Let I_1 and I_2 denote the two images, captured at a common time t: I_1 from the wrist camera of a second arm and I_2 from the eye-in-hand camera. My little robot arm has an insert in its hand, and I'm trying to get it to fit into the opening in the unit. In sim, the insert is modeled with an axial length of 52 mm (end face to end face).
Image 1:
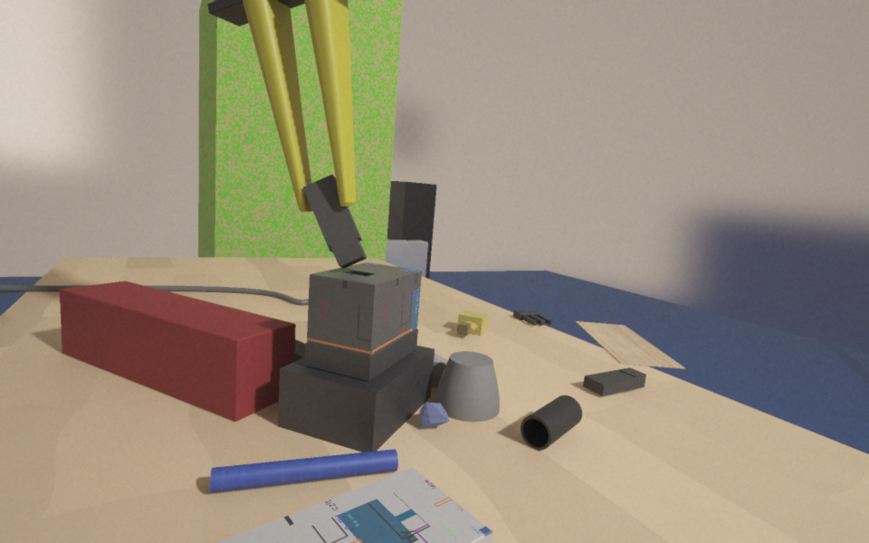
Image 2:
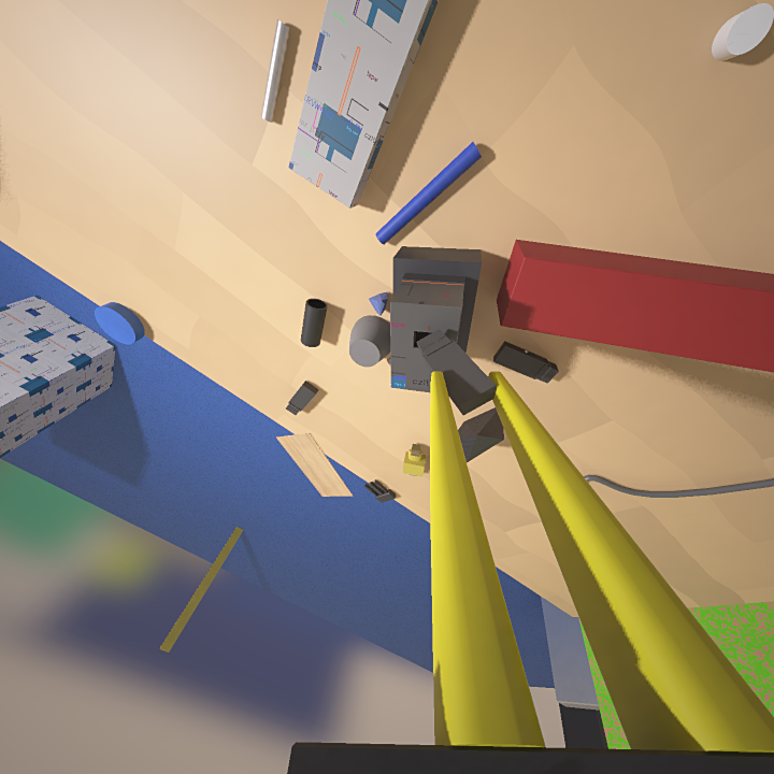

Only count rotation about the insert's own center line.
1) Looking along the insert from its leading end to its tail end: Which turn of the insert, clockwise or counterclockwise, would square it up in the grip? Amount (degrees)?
Counterclockwise, 22°
